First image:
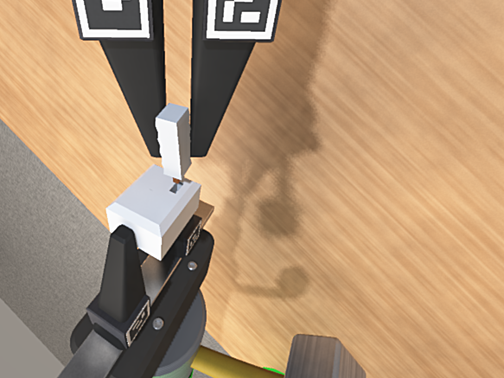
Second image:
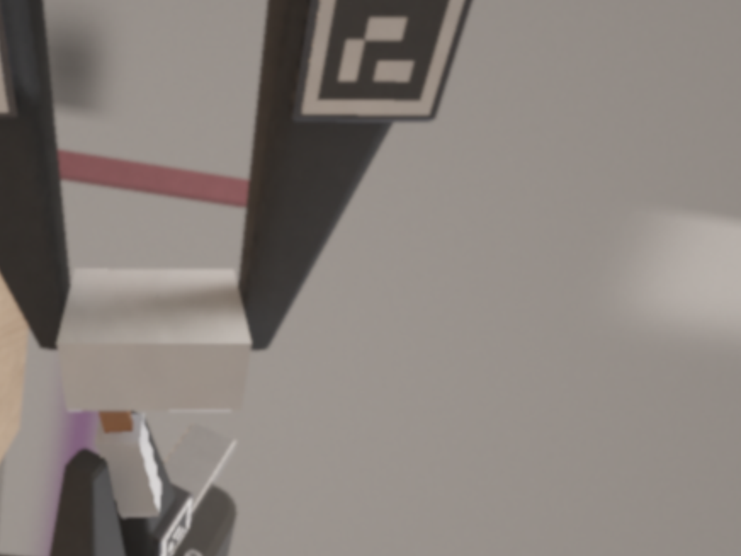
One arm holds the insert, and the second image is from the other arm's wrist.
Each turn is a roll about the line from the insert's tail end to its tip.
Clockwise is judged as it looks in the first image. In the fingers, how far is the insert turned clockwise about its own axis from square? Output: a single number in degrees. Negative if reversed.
+27
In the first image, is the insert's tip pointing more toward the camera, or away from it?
away
